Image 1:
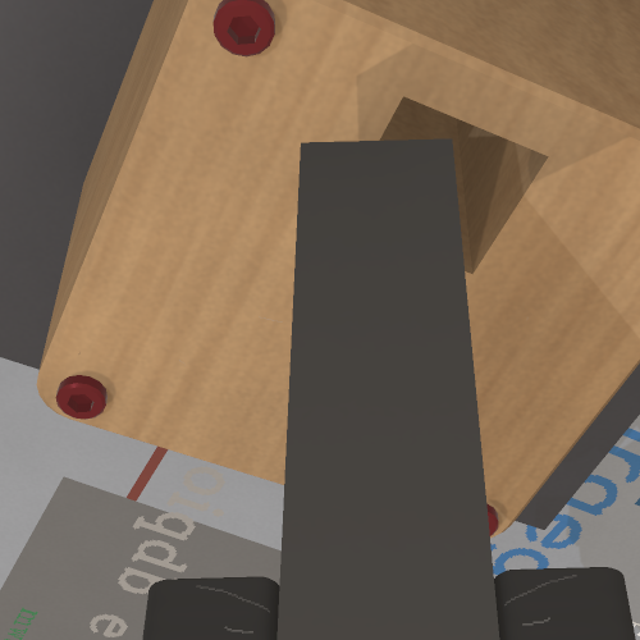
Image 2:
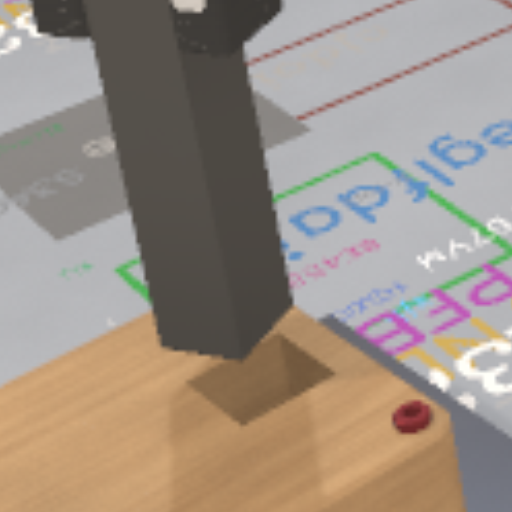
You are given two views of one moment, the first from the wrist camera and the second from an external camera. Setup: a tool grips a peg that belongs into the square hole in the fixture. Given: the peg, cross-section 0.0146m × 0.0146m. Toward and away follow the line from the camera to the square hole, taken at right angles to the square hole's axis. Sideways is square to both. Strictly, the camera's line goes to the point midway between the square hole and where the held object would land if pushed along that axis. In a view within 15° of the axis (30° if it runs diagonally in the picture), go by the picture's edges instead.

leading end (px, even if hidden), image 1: [378, 198]
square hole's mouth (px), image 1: [439, 190]
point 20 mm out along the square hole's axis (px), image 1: [449, 310]
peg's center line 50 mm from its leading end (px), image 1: [387, 579]
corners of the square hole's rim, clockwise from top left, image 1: [403, 96], [548, 156], [472, 274], [334, 222]
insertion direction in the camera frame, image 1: [-0.02, -0.70, 0.71]
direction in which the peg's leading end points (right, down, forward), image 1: [-0.02, -0.70, 0.71]
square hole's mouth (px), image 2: [261, 378]
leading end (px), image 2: [229, 331]
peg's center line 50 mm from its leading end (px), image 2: [170, 49]
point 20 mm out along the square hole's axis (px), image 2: [239, 269]
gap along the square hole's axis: 6 mm
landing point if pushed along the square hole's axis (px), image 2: [235, 360]
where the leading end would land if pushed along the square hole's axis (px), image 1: [377, 167]
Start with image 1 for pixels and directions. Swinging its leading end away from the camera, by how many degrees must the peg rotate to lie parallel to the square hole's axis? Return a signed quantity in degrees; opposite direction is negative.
0
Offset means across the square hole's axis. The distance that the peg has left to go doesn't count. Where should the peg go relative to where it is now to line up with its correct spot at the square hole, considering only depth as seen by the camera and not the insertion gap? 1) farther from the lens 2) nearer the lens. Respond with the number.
1
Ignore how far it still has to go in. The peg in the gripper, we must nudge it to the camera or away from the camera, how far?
Away from the camera, 3 mm.
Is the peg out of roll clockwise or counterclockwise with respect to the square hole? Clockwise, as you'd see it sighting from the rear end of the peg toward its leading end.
counterclockwise
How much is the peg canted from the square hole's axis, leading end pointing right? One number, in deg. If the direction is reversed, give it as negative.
0
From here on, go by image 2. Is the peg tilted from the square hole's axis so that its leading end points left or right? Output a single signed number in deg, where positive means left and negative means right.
0
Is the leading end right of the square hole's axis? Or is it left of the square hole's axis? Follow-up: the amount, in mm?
left, 3 mm
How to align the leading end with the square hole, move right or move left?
right
